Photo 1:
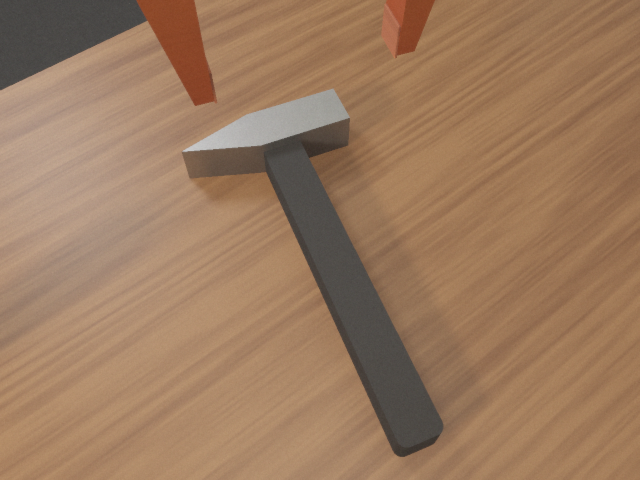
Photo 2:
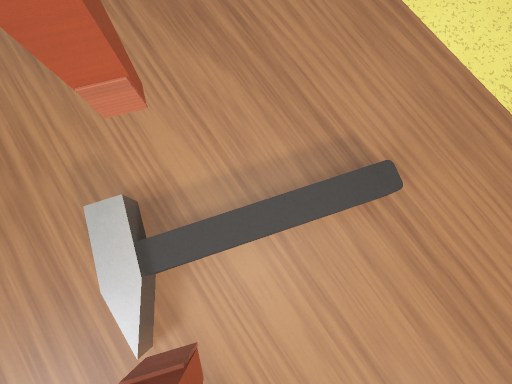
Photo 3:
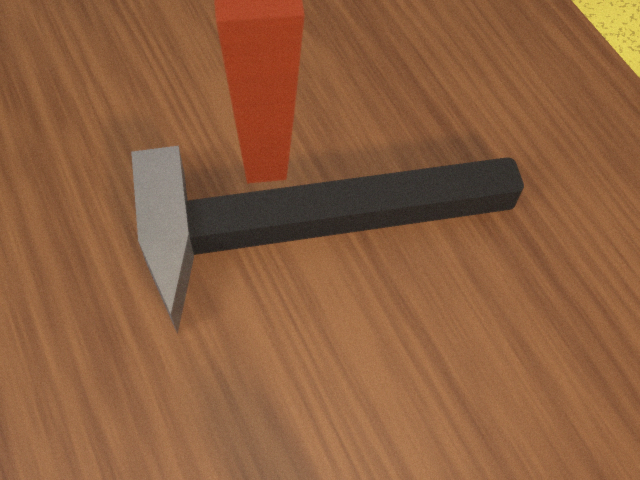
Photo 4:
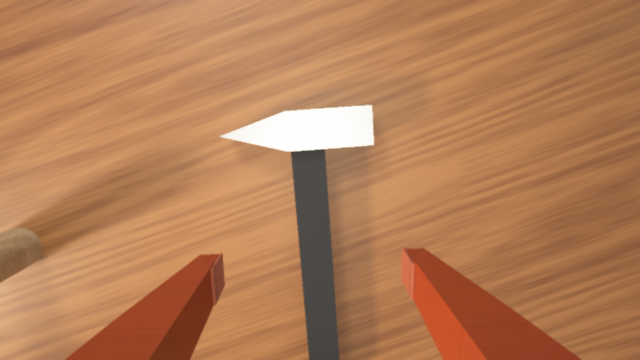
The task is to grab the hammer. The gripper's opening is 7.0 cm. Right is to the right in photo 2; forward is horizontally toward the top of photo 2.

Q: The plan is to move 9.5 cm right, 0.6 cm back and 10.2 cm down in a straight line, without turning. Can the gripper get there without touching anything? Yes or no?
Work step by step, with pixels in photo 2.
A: Path of the gripper's tip: (147, 220) to (353, 250)
Height above the table: 10.4 cm to 0.2 cm
After 11.8 cm, a finger hits the hammer at (329, 188).
Answer: No
